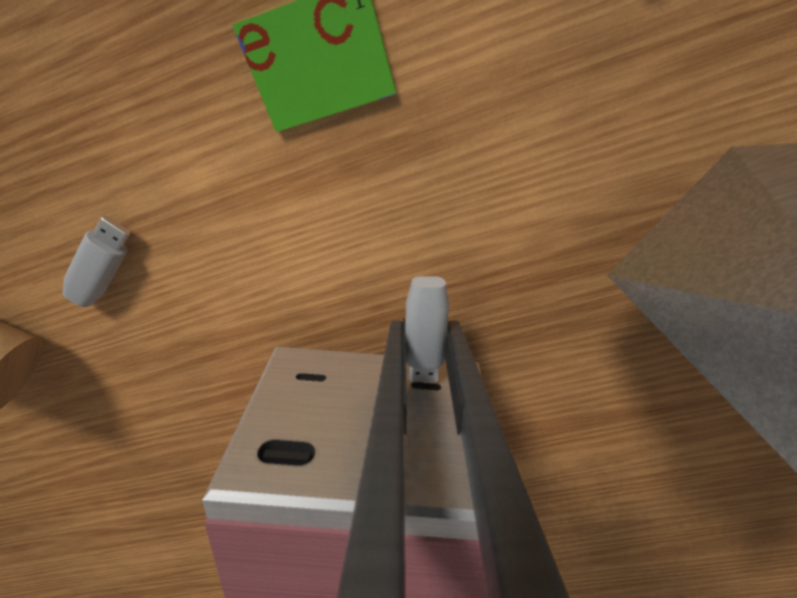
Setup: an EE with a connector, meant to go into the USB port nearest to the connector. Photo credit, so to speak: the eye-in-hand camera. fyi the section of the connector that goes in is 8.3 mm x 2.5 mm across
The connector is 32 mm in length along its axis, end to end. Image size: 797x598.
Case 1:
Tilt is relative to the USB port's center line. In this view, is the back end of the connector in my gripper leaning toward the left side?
Yes
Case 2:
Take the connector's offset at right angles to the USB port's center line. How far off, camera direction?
1 mm too far from the camera.
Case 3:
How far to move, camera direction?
1 mm toward the camera.
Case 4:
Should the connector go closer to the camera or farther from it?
Closer
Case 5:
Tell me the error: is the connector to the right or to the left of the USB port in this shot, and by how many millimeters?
To the left, 1 millimeter
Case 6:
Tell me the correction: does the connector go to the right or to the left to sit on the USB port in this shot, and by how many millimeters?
To the right, 1 millimeter
